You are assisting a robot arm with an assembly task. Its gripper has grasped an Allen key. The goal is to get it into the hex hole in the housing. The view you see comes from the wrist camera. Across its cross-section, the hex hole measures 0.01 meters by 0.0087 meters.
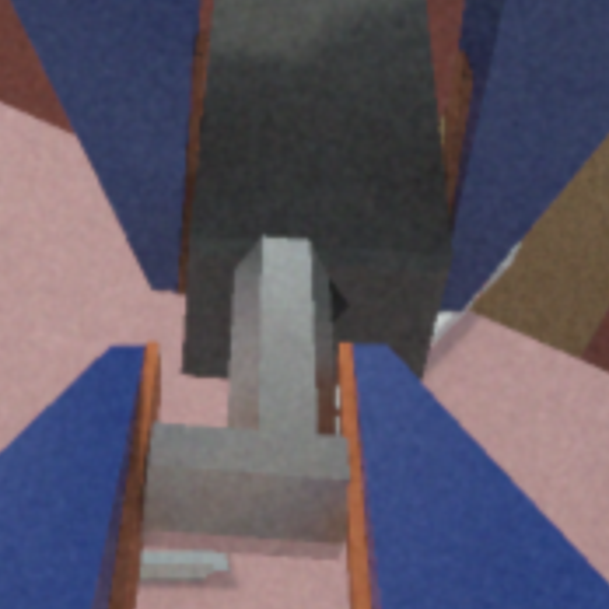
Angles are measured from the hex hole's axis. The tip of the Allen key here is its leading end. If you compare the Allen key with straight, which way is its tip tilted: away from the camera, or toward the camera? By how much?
Away from the camera, 15.2 degrees

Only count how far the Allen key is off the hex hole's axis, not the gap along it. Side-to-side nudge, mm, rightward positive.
2 mm

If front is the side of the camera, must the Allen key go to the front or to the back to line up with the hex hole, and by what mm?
To the back, 8 mm.

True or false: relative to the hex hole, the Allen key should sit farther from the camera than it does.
True

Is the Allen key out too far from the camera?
No
